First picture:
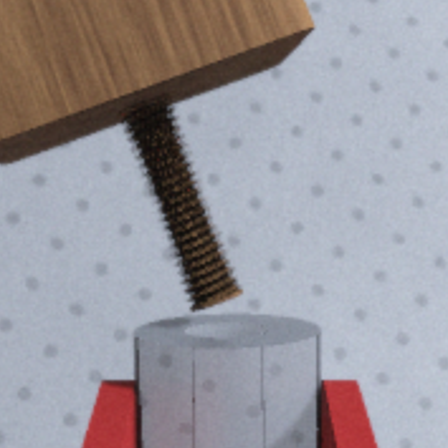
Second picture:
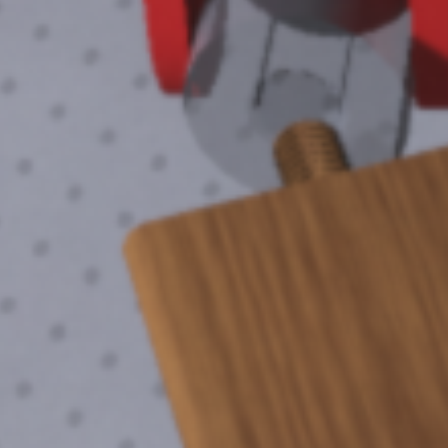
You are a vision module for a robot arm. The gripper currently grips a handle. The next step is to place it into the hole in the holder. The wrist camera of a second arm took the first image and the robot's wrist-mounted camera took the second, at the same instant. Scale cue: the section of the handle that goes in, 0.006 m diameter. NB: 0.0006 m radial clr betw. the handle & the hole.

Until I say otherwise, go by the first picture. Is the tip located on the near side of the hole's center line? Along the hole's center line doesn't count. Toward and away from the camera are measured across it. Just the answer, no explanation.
No

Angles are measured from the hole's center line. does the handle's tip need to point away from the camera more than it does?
yes

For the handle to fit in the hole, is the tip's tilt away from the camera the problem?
No

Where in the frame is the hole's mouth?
(227, 330)

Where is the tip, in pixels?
(217, 302)

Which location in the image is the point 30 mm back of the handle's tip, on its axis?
(113, 23)

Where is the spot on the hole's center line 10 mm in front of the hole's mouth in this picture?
(225, 232)

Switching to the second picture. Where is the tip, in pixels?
(306, 145)

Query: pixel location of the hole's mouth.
(297, 112)

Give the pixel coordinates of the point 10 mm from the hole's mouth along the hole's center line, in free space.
(283, 188)

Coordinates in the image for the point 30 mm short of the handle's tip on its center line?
(396, 406)

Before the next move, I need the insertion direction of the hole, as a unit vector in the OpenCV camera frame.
[0.03, -0.76, 0.65]

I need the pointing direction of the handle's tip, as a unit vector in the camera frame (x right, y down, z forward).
[-0.30, -0.78, 0.55]

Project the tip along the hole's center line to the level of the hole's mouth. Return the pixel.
(309, 125)

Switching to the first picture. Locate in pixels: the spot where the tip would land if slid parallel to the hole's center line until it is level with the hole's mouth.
(217, 327)

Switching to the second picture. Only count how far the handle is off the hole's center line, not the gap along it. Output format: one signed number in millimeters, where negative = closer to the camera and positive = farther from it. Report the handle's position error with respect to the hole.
1.1
